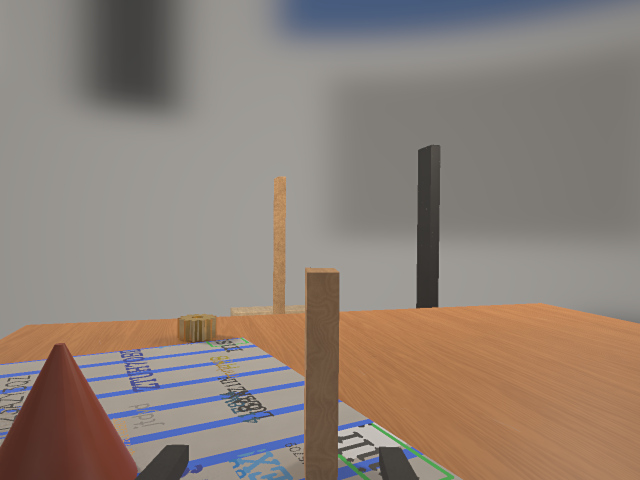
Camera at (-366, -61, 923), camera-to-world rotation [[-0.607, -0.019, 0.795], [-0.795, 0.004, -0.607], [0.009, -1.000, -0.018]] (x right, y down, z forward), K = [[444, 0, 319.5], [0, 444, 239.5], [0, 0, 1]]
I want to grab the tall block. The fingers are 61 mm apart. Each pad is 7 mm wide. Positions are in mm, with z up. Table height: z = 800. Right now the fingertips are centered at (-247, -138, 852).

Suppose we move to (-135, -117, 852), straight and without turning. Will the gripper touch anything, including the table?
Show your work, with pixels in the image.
Path of the gripper's tip: (283, 453) to (124, 375)
Height above the table: 52 mm to 52 mm
After 96 mm, a finger hits the cone at (63, 389).
Answer: Yes

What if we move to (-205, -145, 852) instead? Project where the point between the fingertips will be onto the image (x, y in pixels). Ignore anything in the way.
(243, 407)

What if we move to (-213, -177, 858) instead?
(317, 381)

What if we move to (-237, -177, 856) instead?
(353, 405)
